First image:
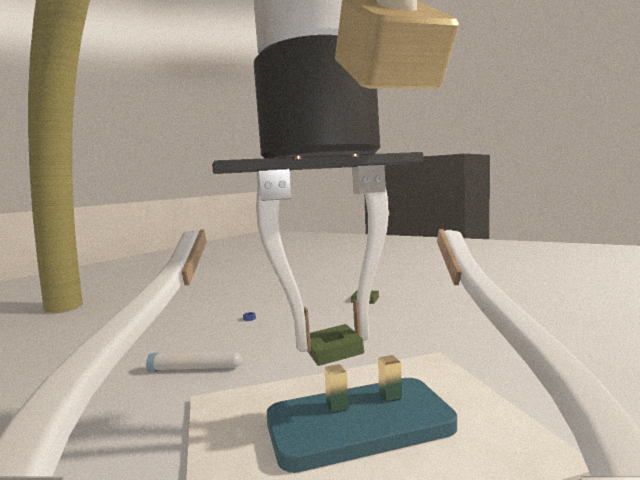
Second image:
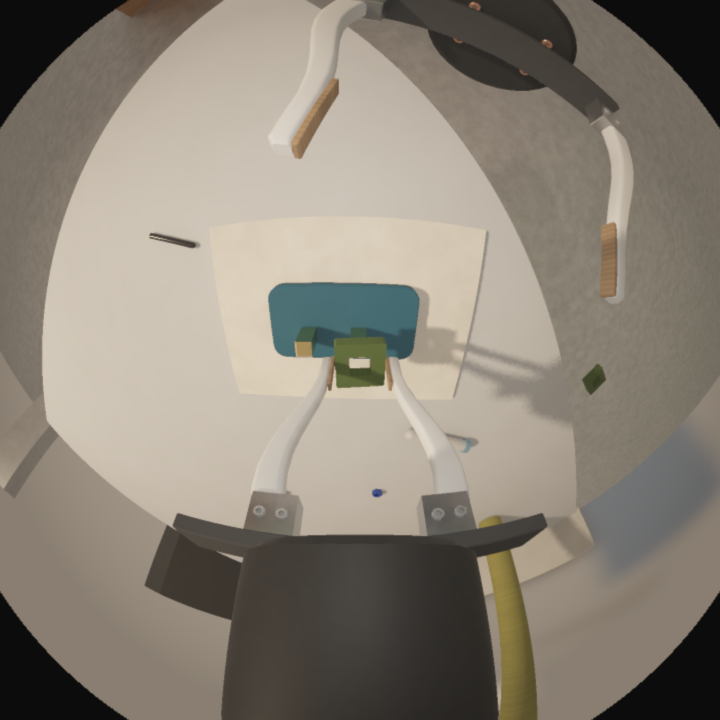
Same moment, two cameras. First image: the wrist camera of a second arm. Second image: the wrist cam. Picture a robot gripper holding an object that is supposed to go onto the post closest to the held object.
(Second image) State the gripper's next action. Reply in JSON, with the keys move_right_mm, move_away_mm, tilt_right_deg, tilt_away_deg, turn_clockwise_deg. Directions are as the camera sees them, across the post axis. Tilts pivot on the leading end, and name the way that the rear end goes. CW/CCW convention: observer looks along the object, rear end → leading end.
{"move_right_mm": -0.9, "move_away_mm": 1.4, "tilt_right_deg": -5, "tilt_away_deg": 0, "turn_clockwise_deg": 2}
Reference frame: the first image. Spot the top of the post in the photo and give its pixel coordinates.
(335, 367)
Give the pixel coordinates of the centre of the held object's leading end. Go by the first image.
(333, 350)
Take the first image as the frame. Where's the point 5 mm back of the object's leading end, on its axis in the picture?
(332, 342)
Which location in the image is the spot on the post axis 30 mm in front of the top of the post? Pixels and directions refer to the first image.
(333, 321)
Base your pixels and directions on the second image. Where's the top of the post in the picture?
(357, 351)
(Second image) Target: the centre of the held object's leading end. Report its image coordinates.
(359, 359)
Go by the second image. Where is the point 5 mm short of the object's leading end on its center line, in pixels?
(359, 363)
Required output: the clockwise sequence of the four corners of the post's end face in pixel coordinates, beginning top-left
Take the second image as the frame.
(351, 345), (364, 345), (364, 357), (351, 357)
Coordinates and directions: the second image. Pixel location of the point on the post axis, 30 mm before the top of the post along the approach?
(357, 377)
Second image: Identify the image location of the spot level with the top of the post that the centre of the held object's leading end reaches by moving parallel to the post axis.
(359, 349)
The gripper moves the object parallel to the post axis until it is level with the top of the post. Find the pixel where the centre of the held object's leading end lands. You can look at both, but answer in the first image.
(334, 369)
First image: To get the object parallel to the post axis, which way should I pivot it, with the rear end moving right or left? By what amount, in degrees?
Right, 5°
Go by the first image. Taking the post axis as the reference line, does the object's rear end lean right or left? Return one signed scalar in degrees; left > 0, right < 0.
5
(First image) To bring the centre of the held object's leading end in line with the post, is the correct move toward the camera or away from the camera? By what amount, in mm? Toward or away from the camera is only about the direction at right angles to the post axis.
Away, 2 mm
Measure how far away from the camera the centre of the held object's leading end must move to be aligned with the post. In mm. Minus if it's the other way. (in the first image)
2
